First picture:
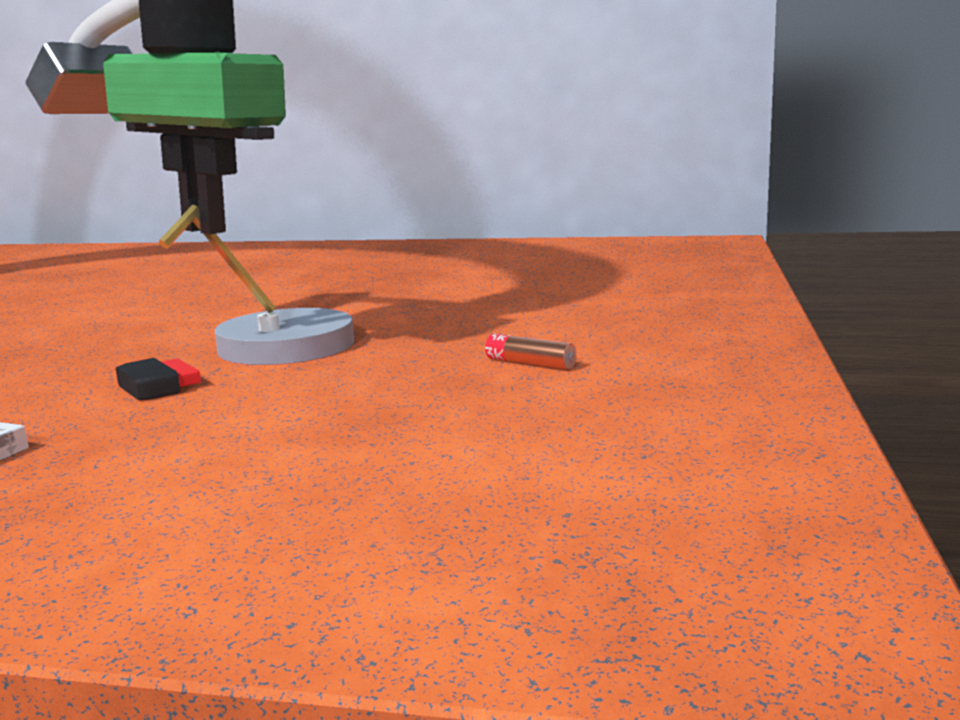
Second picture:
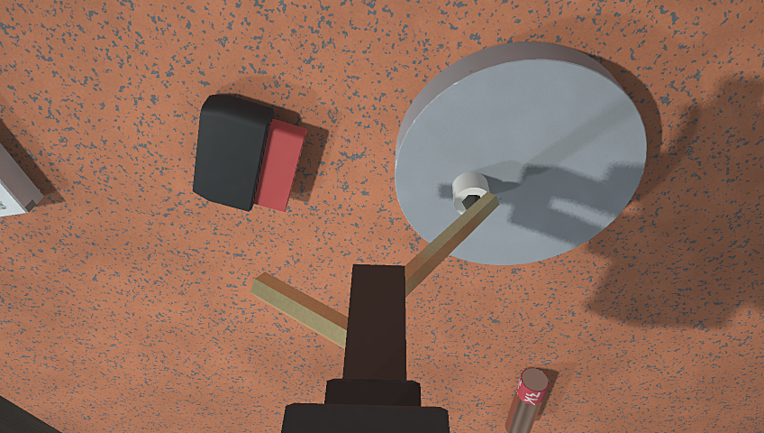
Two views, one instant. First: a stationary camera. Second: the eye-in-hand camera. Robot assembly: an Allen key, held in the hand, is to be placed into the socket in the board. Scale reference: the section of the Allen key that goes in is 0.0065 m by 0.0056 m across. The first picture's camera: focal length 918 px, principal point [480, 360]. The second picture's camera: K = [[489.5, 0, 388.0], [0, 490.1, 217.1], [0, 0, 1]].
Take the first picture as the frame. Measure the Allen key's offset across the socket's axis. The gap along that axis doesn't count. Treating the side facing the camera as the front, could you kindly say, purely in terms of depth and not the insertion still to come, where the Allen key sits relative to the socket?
Behind it
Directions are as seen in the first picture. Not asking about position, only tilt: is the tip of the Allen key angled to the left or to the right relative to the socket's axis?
right
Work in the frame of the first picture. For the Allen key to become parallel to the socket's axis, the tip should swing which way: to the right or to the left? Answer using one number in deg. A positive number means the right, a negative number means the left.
-29.7
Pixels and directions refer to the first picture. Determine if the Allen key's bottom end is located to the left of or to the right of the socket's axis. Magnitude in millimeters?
right, 2.6 mm
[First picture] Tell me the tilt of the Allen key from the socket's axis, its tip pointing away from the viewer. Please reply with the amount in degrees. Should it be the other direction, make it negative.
16.0
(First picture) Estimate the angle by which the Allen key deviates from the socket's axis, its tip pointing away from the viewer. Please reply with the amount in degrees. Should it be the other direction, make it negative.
16.0
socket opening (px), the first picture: [268, 314]
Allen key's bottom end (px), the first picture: [271, 309]
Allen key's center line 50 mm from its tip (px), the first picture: [219, 246]
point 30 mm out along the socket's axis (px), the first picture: [262, 264]
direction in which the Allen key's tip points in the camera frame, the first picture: [0.46, 0.69, 0.56]
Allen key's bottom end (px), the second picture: [490, 200]
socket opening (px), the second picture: [472, 202]
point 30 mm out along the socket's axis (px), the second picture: [483, 268]
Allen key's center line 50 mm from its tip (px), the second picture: [408, 278]
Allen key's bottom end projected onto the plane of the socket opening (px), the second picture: [489, 197]
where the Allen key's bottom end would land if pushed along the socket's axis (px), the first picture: [272, 312]
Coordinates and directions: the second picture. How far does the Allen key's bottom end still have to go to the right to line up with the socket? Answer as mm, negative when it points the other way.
-5.7
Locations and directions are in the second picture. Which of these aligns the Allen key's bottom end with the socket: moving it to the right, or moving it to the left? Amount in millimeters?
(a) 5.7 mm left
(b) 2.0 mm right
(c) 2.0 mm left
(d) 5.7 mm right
a
